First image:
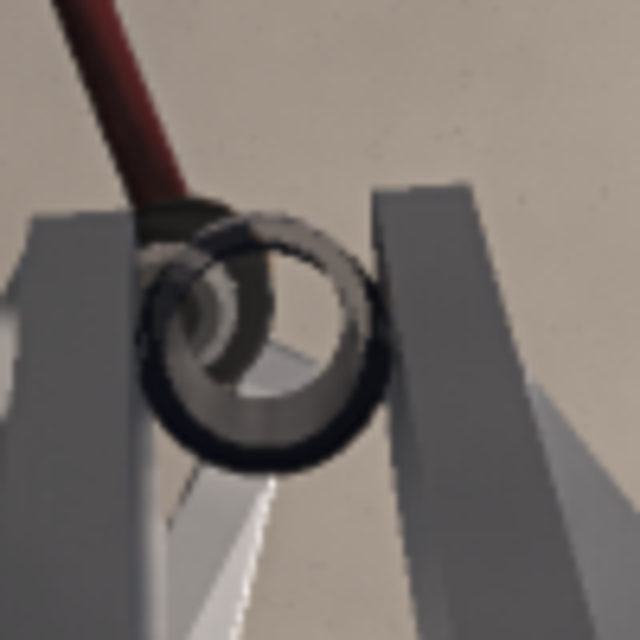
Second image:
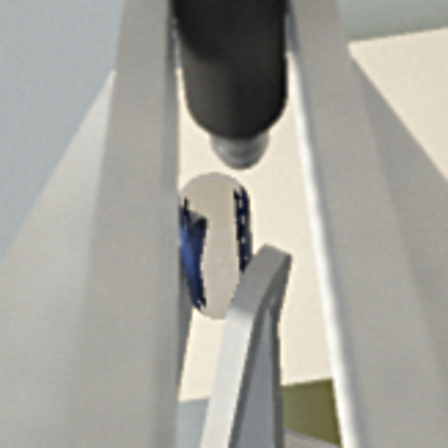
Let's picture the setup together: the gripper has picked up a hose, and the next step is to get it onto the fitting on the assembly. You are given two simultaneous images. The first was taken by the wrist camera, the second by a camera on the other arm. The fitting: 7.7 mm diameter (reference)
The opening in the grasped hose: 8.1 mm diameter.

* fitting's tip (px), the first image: x=167, y=313
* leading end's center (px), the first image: x=262, y=318
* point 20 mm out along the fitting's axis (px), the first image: x=158, y=327
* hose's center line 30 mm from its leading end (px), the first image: x=264, y=346
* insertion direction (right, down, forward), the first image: [-0.13, -0.11, 0.99]
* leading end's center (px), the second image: x=212, y=205
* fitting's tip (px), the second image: x=240, y=149
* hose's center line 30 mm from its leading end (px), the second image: x=221, y=281
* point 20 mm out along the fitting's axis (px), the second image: x=244, y=212
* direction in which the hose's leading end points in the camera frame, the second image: [0.07, -0.45, -0.89]
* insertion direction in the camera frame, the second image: [0.07, -0.45, -0.89]
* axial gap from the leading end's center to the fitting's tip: 23 mm
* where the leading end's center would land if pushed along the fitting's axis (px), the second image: x=203, y=132
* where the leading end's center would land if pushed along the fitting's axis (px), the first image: x=261, y=302
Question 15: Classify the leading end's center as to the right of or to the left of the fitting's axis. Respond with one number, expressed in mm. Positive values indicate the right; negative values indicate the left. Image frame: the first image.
+5
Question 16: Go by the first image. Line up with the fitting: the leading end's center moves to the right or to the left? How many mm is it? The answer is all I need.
left, 5 mm
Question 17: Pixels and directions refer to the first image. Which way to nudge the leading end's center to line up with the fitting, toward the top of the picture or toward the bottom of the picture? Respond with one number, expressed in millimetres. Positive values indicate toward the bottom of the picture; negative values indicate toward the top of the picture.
+1
